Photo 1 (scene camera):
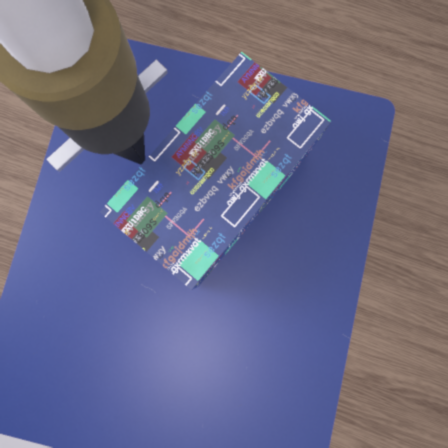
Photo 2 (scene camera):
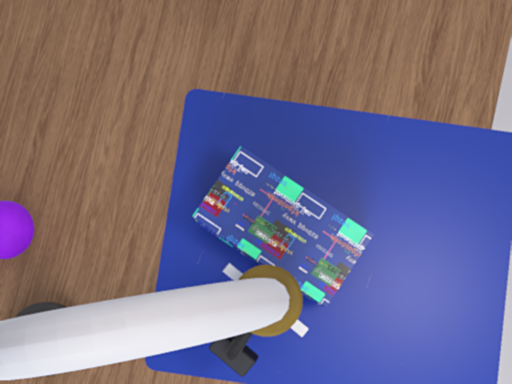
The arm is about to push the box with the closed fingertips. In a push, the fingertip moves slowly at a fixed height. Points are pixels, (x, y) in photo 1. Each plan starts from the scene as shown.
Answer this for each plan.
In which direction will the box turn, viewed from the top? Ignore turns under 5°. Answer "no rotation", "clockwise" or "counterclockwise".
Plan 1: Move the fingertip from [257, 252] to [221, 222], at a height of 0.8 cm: clockwise
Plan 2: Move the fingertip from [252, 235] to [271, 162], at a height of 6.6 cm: counterclockwise
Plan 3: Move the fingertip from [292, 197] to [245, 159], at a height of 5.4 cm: counterclockwise
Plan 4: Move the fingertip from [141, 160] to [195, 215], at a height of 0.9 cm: counterclockwise
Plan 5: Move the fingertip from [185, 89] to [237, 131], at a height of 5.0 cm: clockwise
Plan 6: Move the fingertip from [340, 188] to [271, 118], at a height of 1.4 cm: counterclockwise
